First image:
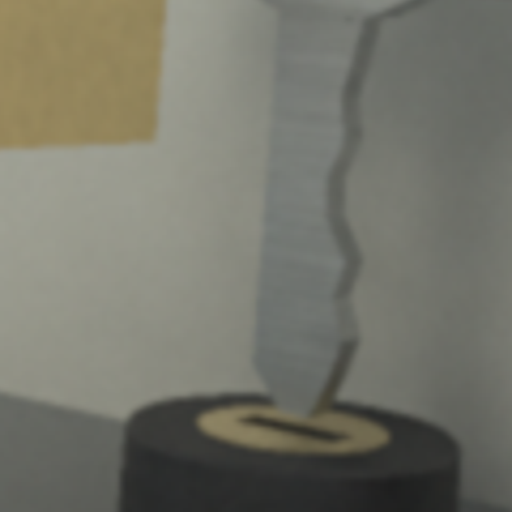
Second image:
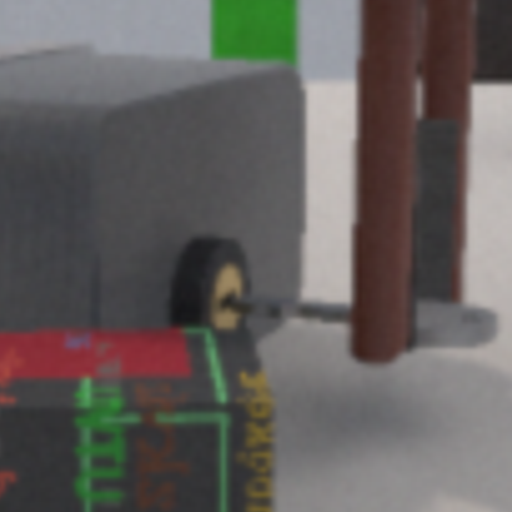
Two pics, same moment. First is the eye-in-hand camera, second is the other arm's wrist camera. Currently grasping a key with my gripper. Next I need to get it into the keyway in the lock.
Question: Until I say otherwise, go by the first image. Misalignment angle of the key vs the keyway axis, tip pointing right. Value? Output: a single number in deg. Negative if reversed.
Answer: 0
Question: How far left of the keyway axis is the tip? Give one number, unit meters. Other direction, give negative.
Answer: -0.0007
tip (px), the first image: [303, 412]
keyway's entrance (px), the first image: [293, 429]
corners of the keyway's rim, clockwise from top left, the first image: [231, 421], [256, 415], [355, 437], [332, 443]
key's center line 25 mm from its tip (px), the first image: [328, 73]
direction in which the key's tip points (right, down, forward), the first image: [-0.08, 0.99, -0.10]
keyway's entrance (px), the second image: [227, 300]
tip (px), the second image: [231, 303]
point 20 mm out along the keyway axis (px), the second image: [322, 310]
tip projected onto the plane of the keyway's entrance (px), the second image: [226, 303]
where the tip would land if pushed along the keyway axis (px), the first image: [302, 429]
